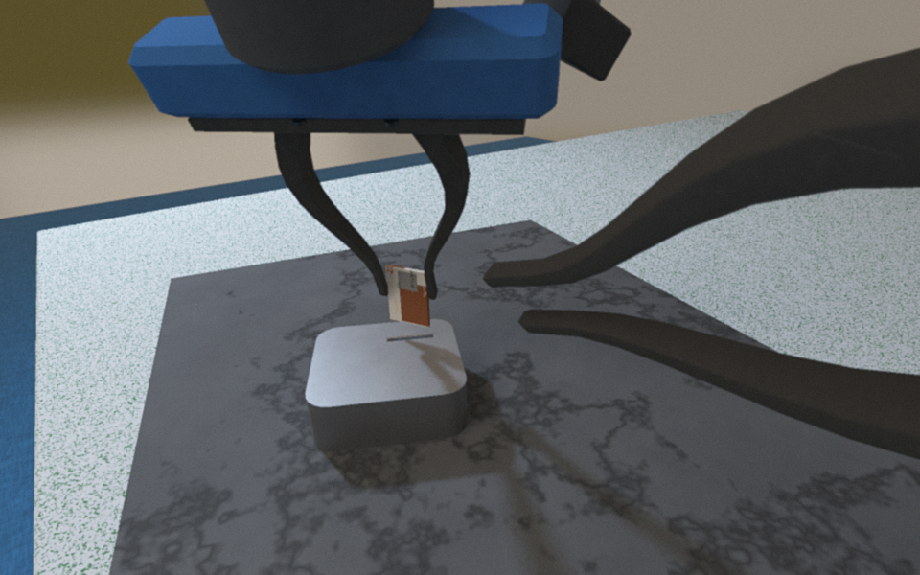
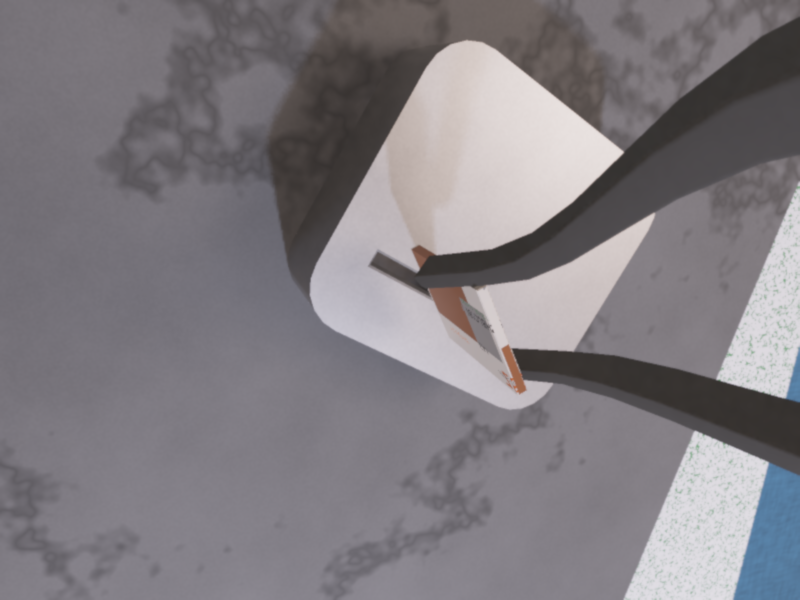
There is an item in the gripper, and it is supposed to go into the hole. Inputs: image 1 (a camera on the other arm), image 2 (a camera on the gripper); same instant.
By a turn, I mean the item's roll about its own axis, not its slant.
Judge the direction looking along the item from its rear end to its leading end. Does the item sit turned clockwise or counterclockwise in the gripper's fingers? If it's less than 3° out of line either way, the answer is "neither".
clockwise

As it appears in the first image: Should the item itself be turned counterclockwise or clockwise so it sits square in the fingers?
counterclockwise

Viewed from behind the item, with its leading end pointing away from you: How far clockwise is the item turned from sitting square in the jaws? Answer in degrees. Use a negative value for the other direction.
14

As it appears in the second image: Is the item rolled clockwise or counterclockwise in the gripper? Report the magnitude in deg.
clockwise, 14°
